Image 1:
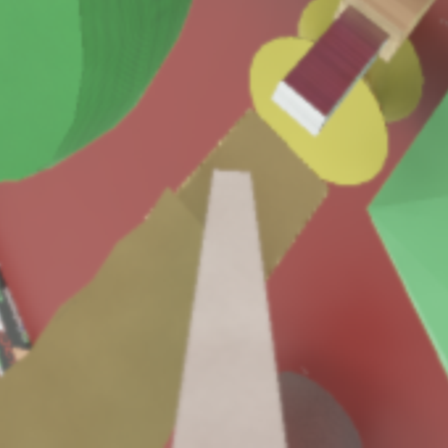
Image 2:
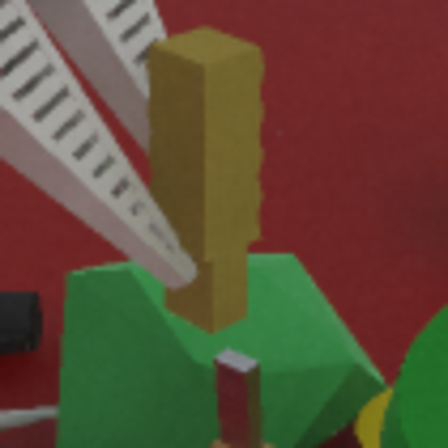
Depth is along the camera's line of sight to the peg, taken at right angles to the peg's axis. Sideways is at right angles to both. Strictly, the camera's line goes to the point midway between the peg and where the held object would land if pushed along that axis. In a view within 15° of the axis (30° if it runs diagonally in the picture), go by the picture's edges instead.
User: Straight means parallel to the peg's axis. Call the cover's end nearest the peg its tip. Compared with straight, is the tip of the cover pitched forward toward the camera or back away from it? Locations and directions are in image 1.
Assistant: The tip is pitched forward toward the camera.
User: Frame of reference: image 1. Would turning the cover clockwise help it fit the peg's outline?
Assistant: No.
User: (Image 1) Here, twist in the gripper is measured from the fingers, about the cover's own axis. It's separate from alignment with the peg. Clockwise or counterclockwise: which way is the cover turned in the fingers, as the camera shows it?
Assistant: clockwise
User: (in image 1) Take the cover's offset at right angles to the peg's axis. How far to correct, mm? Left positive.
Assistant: 2.3 mm
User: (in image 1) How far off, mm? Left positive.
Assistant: -2.3 mm
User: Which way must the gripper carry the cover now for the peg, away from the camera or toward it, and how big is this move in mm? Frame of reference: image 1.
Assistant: Away from the camera, 4.7 mm.
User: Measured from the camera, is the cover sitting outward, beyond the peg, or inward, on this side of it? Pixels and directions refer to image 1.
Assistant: Inward
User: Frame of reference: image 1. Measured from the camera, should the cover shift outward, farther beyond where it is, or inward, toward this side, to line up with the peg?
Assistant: Outward
